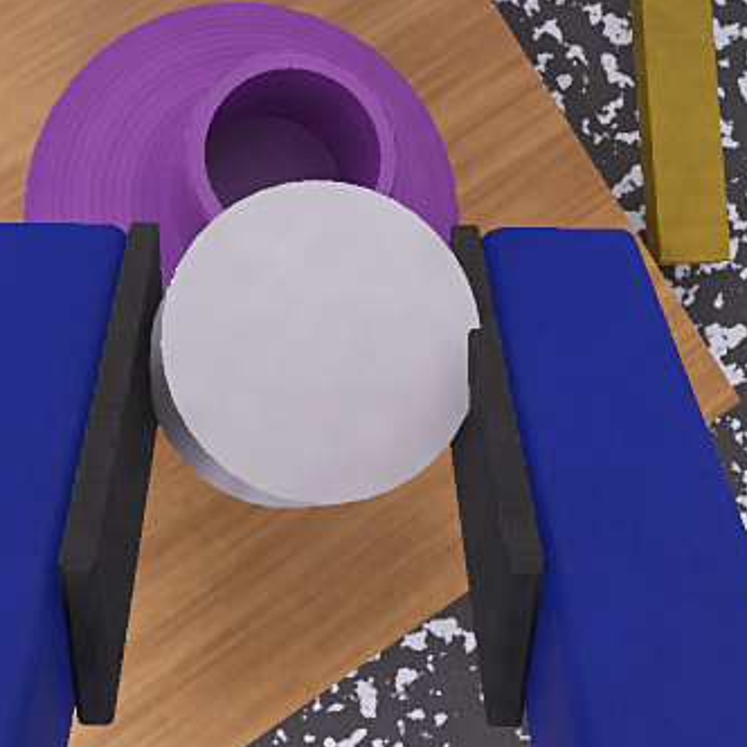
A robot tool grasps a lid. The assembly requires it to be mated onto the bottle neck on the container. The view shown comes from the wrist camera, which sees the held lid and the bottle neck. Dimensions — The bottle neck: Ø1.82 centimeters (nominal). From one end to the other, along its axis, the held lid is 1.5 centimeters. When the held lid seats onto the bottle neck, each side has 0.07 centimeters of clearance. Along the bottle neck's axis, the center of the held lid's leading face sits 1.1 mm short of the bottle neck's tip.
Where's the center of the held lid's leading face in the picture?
(288, 365)
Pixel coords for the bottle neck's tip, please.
(293, 155)
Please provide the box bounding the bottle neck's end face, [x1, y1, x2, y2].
[185, 49, 399, 263]
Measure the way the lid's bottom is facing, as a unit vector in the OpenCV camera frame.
[-0.19, 0.16, 0.97]
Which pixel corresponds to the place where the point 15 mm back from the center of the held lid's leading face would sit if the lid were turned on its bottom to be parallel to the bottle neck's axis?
(318, 356)
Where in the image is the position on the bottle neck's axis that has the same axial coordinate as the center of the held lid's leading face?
(295, 153)
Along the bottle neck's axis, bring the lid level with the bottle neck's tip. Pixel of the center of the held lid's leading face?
(286, 365)
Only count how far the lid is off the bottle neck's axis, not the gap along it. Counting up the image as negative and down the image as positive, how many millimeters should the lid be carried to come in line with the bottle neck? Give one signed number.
-17.5 mm
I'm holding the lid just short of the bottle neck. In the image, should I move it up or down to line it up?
up
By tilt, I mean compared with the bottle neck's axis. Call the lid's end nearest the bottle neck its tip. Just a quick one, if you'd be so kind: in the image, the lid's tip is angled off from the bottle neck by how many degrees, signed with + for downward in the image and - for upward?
+4.5°
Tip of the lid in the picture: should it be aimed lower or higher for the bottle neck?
higher
